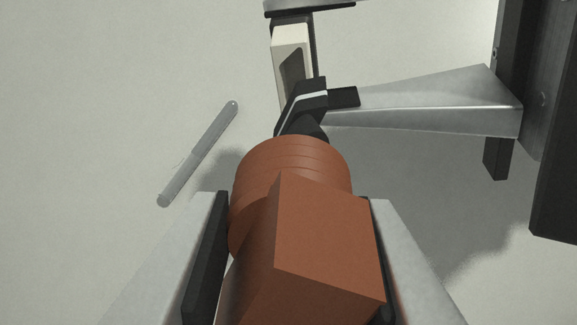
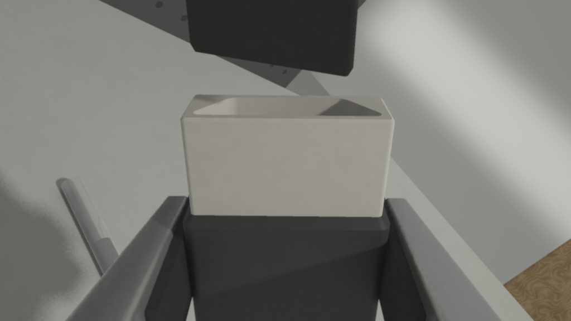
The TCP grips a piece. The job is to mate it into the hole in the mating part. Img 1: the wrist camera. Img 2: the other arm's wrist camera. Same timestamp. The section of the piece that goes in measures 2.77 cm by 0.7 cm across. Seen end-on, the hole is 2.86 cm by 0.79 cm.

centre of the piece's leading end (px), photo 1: (295, 109)
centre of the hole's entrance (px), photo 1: (295, 92)
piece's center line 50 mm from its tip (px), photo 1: (290, 227)
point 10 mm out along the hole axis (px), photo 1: (294, 107)
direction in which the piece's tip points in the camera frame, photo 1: [0.03, -0.58, 0.81]
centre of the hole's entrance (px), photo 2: (287, 106)
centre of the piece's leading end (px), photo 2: (274, 58)
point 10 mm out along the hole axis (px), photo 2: (288, 41)
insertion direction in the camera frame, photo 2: [-0.01, 0.88, 0.47]
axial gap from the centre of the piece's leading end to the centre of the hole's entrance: 7.6 mm
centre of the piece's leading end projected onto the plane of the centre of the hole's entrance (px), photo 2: (275, 105)
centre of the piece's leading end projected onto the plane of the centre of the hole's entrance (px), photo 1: (295, 98)
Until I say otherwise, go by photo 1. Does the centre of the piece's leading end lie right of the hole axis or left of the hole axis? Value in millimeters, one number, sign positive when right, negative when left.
0.3
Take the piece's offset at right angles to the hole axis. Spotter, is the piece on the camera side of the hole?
No
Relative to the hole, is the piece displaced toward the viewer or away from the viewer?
Away from the viewer
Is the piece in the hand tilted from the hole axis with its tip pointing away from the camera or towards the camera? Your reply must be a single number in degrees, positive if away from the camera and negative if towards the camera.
0
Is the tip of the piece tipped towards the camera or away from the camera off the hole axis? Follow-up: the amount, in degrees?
0°
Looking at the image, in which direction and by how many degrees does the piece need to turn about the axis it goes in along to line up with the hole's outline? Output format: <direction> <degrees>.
counterclockwise 31
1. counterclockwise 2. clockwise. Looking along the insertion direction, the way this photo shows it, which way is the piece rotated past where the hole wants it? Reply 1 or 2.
2
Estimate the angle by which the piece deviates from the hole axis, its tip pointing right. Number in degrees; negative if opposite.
0
